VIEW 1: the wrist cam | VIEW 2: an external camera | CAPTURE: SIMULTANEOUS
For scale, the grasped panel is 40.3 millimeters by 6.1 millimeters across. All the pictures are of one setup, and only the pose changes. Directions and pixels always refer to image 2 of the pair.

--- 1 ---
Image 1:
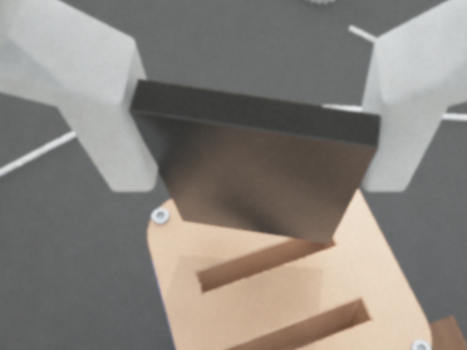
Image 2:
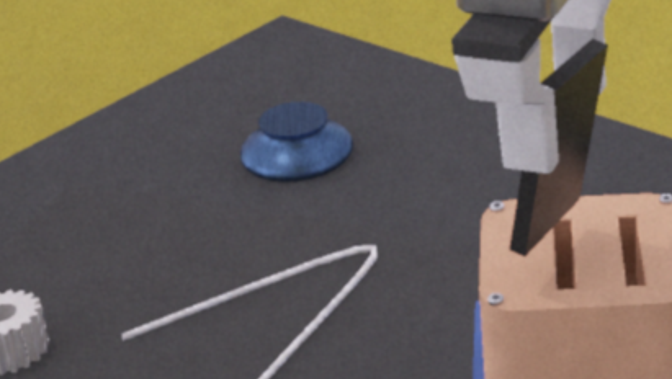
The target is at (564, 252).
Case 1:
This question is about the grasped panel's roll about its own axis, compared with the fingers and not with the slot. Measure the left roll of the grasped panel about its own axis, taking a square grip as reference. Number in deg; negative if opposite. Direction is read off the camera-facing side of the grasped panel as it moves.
8
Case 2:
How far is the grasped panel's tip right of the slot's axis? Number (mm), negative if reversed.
-6

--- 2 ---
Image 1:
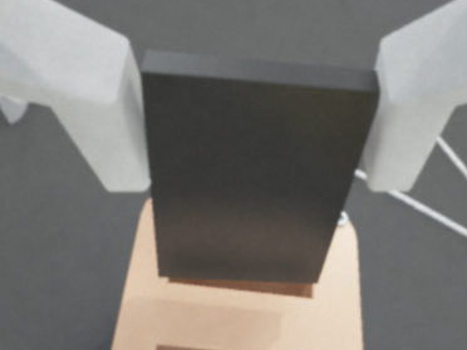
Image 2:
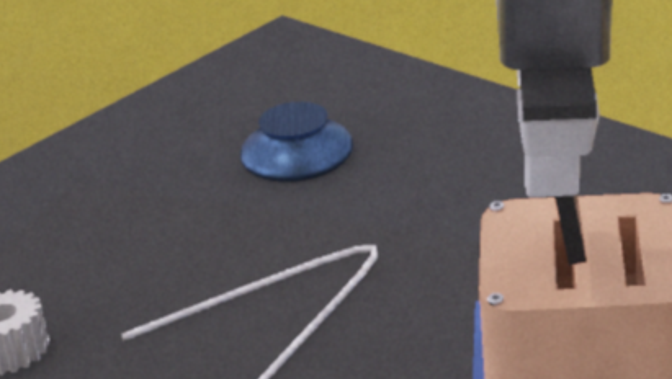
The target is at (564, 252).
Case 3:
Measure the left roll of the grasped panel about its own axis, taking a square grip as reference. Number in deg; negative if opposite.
-2
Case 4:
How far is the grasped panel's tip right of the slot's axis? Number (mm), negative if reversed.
3

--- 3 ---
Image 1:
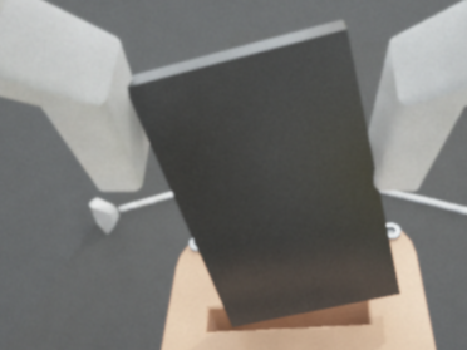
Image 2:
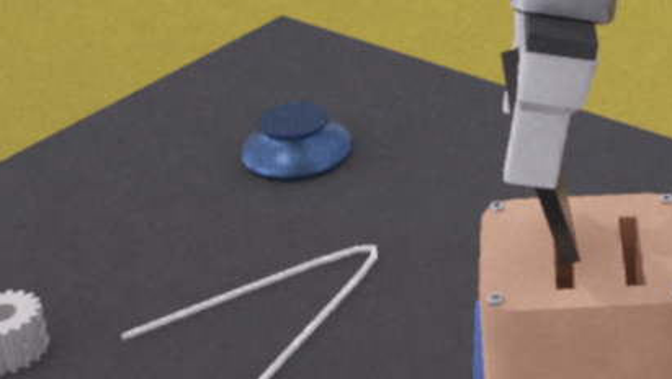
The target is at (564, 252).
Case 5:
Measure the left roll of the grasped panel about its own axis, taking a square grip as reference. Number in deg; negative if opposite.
-1
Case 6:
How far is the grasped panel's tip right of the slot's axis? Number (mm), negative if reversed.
0

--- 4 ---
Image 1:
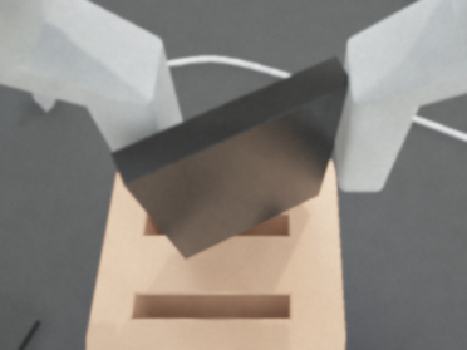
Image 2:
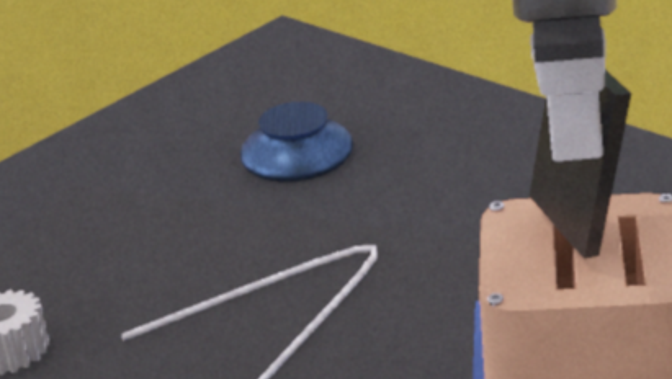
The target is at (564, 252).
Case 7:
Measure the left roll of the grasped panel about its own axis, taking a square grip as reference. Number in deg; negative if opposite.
-27
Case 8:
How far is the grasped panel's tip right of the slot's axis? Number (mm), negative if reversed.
0

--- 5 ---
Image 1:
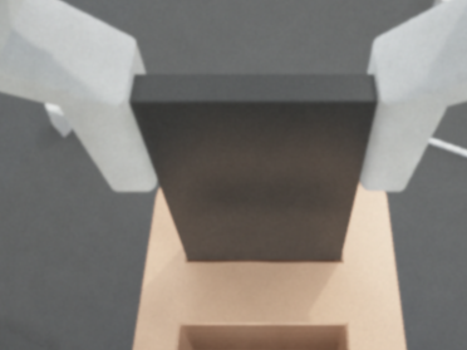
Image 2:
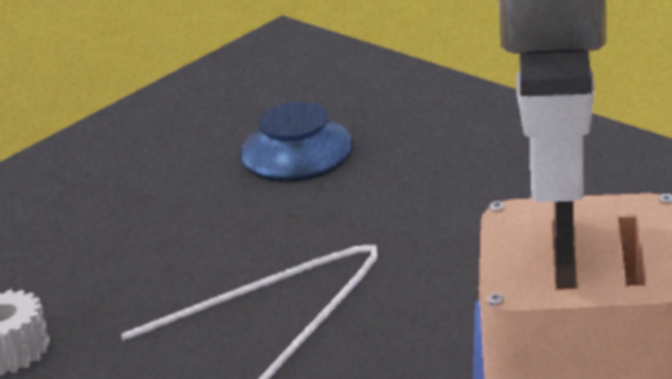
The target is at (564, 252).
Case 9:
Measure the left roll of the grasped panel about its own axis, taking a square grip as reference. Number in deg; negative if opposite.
0
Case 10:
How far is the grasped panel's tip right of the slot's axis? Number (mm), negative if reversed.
0
